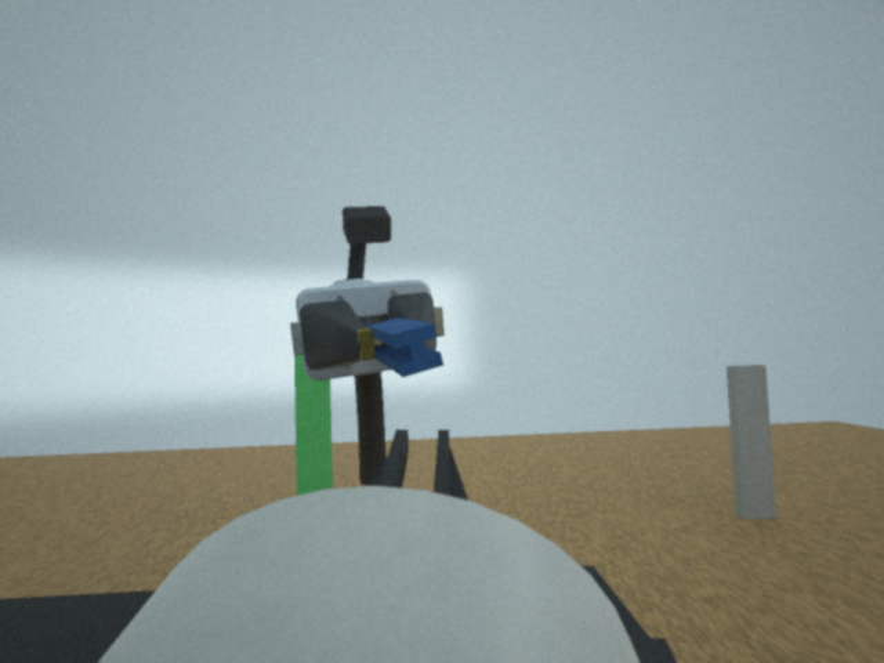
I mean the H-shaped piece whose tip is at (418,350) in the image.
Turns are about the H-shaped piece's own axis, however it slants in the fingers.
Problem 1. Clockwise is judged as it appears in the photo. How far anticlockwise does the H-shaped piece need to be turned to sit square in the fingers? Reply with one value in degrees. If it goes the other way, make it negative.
-7.6
